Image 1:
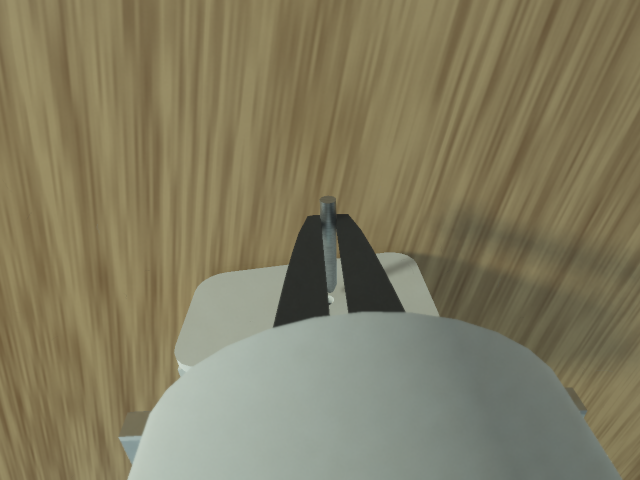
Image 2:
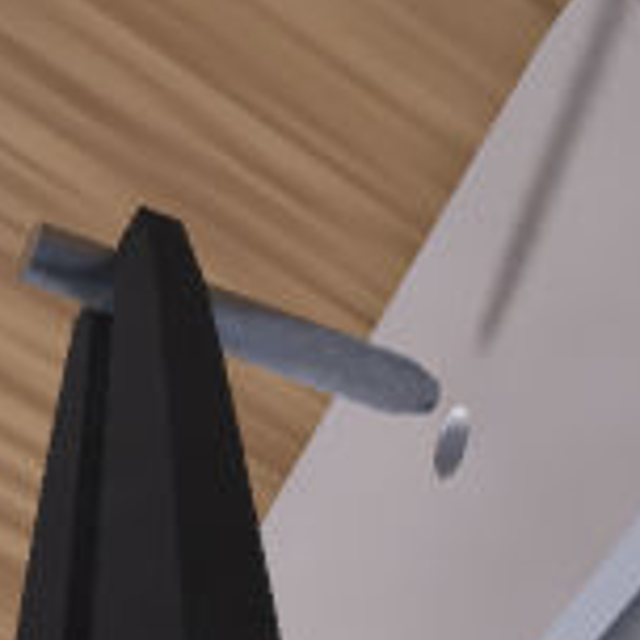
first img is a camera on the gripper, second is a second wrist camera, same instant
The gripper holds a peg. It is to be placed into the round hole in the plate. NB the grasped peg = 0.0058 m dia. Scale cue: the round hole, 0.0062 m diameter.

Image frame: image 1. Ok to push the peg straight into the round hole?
No. Swing the peg's rear end 5° to the left and 3° away from the viewer, pivoting on its tip. Shift the peg 2 mm to the left and 3 mm toward the viewer. Then push it straight in.
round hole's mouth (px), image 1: (325, 300)
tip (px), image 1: (329, 290)
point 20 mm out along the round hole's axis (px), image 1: (319, 258)
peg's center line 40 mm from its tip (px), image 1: (327, 200)
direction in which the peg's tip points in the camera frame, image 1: [0.03, 0.84, 0.54]
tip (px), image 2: (430, 397)
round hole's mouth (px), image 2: (451, 442)
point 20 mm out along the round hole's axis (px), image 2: (250, 379)
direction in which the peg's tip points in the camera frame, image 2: [0.92, 0.35, 0.19]
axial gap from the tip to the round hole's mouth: 3 mm
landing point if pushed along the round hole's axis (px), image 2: (458, 406)
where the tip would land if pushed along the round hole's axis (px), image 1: (330, 295)
